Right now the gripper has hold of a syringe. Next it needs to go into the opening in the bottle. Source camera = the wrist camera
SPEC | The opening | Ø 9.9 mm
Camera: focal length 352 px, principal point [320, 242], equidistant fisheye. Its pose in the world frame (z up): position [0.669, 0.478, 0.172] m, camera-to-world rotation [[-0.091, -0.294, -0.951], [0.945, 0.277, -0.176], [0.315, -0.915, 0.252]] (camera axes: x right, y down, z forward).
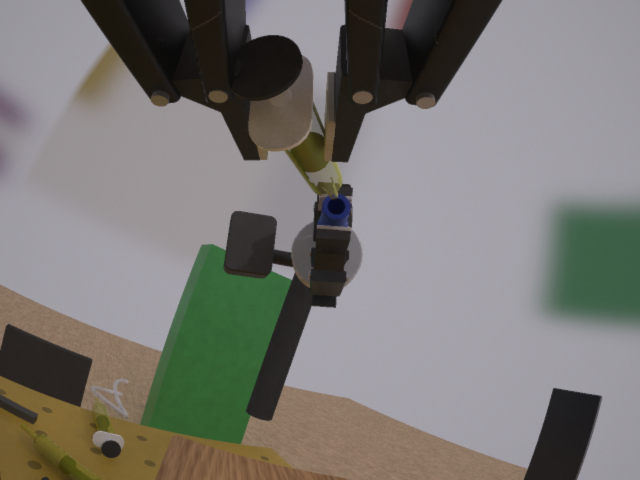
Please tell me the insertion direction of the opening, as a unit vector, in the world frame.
[-0.99, -0.12, -0.02]
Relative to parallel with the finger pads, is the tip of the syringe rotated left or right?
Right
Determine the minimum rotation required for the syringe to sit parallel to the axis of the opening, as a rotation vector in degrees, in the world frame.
[1, -11, 9]
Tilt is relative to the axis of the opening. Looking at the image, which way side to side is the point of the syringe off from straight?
Right
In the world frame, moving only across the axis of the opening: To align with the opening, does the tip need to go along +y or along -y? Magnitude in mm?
+y, 2.5 mm
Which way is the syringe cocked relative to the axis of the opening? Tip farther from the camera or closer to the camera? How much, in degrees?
Farther, 9.4°
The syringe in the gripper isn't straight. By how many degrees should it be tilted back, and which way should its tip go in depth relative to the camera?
9.4°, tip toward the camera
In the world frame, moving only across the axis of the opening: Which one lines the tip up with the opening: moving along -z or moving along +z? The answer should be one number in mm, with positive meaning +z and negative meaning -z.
0.4
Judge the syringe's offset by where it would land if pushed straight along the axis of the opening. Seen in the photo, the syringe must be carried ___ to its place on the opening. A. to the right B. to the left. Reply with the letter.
A
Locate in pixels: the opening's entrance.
[336, 206]
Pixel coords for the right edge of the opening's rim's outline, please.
[345, 207]
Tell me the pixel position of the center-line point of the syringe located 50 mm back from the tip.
[314, 158]
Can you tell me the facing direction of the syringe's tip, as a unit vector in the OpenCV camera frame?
[0.18, 0.15, 0.97]
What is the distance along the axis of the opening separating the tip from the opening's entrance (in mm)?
14.7 mm
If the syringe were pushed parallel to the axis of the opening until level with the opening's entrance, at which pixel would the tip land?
[331, 205]
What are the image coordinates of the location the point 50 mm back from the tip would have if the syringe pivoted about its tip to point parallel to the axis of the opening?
[341, 143]
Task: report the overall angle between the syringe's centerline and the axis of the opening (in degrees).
14.1°
